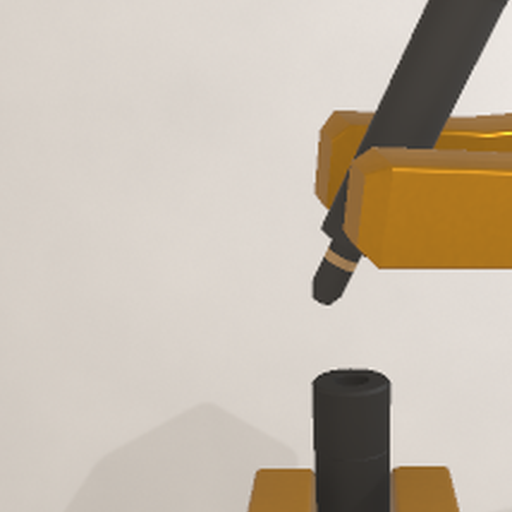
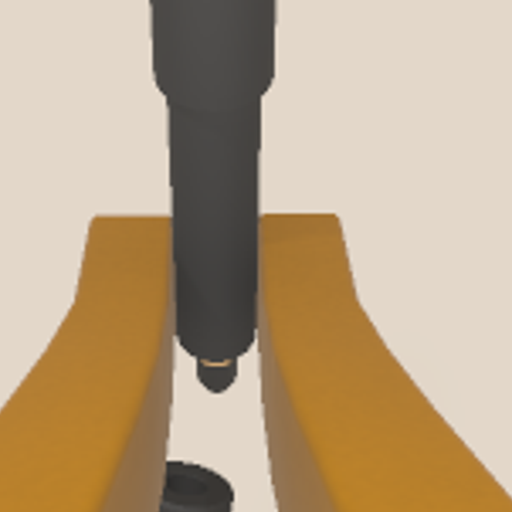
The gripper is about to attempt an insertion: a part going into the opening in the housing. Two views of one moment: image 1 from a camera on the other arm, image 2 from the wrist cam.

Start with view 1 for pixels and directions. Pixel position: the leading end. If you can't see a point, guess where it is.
[321, 300]

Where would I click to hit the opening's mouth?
[351, 379]

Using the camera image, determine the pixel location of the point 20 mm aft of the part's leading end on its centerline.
[404, 129]

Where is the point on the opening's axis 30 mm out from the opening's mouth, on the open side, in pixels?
[346, 97]

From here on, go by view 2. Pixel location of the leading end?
[216, 383]

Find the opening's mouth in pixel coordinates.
[185, 483]

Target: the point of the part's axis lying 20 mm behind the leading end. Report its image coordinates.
[215, 227]

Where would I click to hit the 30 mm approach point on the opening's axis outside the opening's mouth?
[240, 174]

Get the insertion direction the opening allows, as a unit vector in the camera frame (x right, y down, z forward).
[-0.17, 0.91, 0.39]

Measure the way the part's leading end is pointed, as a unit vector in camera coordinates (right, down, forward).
[0.00, 0.65, 0.76]

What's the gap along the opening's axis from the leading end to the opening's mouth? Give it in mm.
9 mm

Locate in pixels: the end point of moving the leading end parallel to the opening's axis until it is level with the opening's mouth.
[201, 470]

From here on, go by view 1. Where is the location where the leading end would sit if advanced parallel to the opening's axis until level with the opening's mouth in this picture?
[323, 378]

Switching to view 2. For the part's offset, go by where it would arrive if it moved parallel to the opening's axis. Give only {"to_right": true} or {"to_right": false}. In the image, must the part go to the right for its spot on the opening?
{"to_right": false}

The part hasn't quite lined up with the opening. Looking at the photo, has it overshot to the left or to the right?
It has overshot to the right.

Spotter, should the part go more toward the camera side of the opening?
Yes

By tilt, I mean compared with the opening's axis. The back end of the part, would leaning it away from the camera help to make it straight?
Yes

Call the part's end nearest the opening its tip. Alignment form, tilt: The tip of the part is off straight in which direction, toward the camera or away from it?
The tip is off straight by 27° away from the camera.

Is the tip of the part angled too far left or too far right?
Too far right

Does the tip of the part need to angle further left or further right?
Further left
